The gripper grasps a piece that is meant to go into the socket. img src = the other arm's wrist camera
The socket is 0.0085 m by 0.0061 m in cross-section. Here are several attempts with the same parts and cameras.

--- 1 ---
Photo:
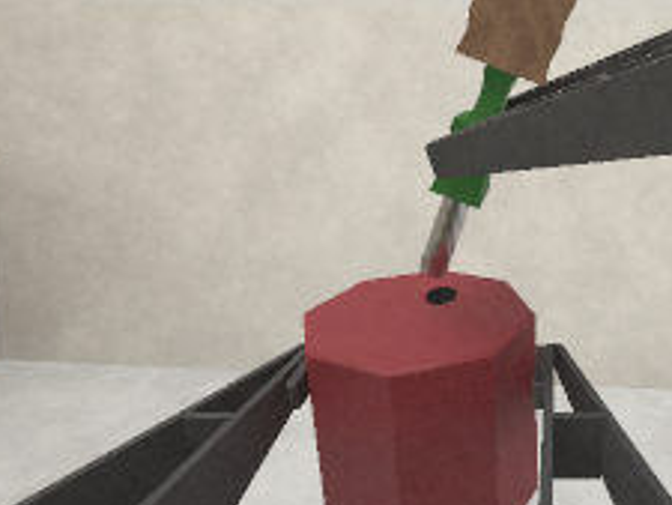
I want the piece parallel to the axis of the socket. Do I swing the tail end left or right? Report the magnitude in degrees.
21 degrees left

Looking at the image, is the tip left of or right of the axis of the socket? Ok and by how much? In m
0.001 m left
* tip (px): (432, 269)

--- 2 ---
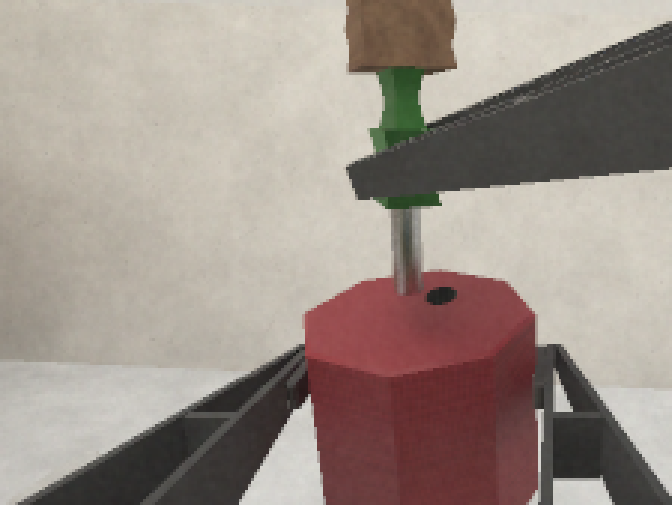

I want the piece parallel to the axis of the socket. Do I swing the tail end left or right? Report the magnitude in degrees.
2 degrees left

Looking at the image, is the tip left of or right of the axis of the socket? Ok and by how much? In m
0.006 m left
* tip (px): (408, 290)

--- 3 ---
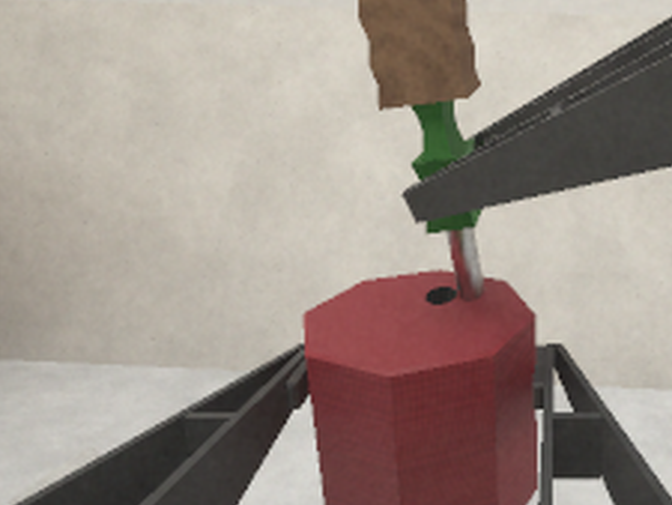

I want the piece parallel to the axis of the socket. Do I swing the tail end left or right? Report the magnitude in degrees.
8 degrees right

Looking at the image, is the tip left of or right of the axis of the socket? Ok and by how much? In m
0.006 m right
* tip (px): (472, 293)

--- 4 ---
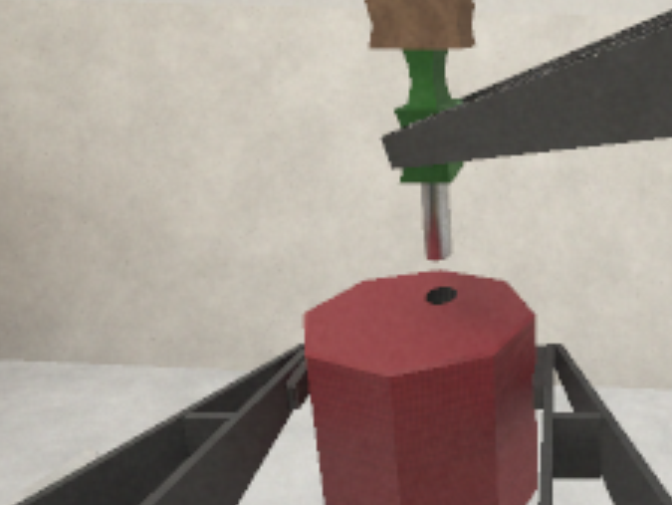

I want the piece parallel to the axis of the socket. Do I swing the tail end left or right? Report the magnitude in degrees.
0 degrees

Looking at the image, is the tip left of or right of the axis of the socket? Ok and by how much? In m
0.000 m
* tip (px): (438, 254)

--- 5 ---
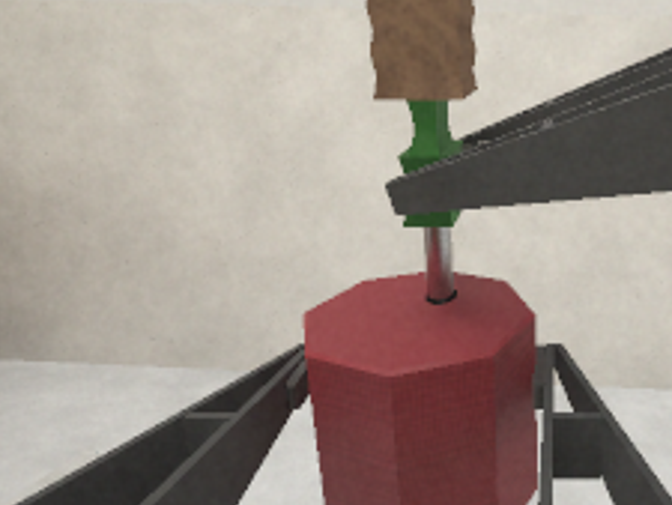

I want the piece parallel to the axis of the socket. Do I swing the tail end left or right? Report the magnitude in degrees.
0 degrees

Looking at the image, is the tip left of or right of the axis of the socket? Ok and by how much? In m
0.000 m
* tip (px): (440, 292)

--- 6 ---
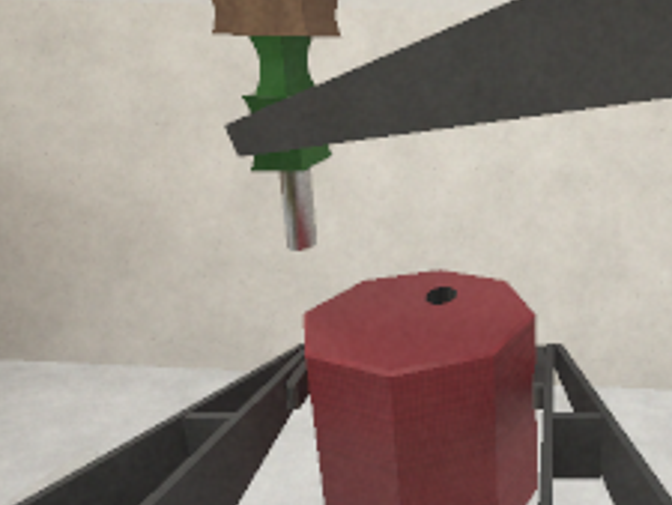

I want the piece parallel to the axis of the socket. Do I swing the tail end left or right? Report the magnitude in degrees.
1 degree left

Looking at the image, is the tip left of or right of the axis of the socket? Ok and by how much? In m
0.025 m left
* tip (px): (302, 245)

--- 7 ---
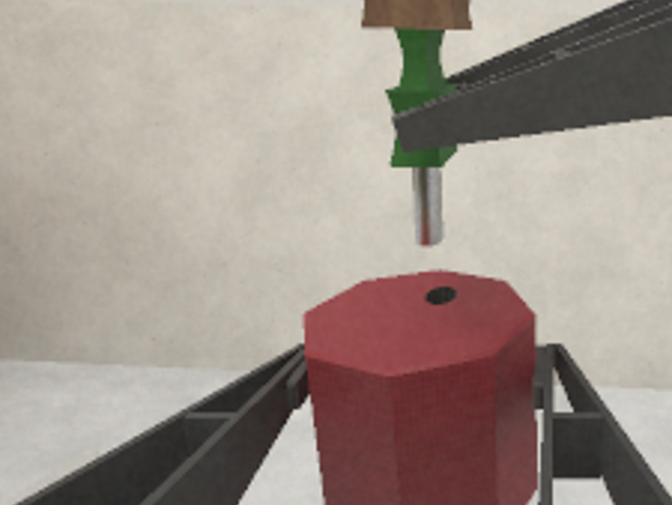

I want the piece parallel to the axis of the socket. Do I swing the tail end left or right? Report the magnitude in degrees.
1 degree left

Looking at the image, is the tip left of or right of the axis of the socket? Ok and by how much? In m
0.002 m left
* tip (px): (429, 240)

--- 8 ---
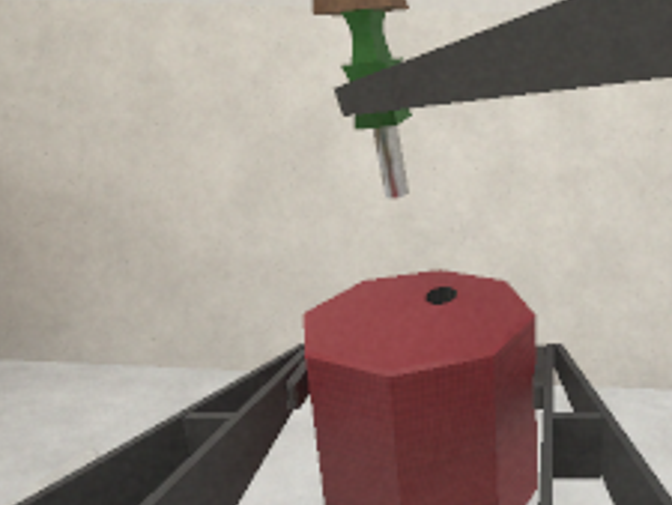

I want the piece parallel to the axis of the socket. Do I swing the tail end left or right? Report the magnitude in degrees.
6 degrees right

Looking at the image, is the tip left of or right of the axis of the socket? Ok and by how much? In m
0.007 m left
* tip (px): (397, 194)
